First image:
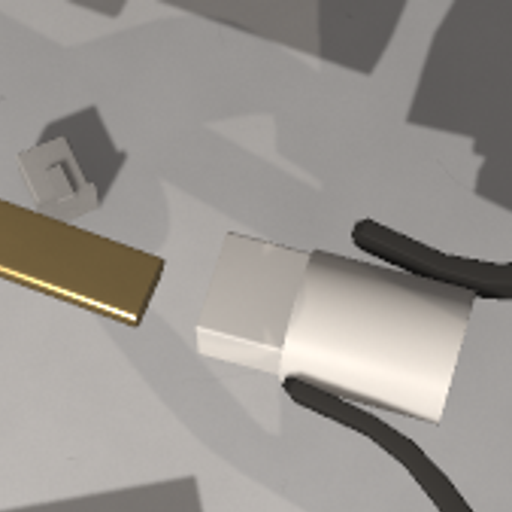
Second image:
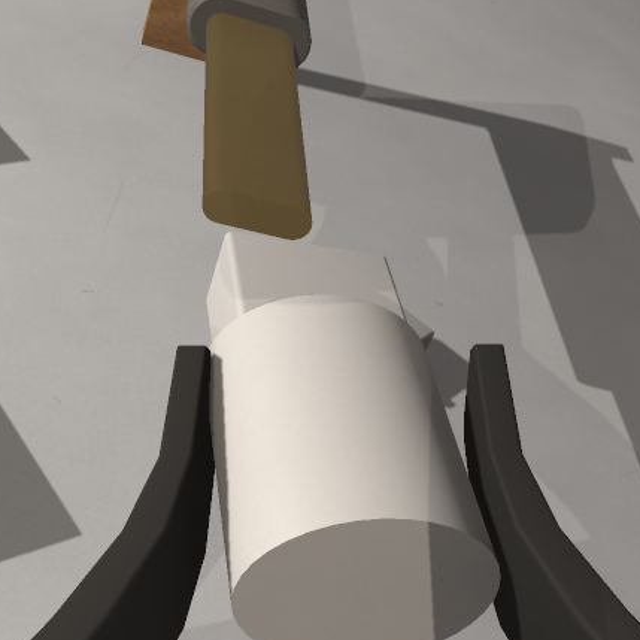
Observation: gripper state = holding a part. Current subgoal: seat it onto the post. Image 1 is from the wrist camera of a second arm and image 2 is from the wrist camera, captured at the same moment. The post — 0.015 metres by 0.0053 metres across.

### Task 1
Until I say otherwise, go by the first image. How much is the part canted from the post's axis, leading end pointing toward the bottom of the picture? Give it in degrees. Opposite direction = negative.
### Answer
5.0
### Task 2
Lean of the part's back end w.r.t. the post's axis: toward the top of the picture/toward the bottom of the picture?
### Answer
up
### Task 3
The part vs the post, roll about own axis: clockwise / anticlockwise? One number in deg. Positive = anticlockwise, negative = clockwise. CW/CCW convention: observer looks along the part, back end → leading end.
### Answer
1.6
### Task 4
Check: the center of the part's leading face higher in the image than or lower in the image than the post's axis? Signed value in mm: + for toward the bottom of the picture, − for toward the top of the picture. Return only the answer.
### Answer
-4.2
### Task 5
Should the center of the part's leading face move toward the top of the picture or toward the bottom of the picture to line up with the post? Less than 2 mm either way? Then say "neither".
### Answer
down
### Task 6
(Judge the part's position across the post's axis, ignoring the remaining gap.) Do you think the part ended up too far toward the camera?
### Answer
No
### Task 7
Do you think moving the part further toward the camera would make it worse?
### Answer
No
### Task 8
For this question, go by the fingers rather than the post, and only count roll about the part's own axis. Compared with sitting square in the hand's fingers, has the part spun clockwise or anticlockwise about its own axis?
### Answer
clockwise
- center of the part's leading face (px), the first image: (212, 292)
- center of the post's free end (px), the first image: (150, 293)
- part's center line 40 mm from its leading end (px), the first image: (409, 345)
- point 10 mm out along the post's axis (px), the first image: (197, 311)
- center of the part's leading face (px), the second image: (296, 278)
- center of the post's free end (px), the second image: (257, 215)
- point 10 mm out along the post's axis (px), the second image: (259, 260)
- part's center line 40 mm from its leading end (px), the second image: (351, 517)
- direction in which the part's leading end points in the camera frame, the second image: [-0.18, -0.66, 0.73]
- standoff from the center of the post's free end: 11.1 mm
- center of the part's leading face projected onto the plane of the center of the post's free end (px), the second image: (292, 228)
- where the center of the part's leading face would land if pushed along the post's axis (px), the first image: (160, 273)
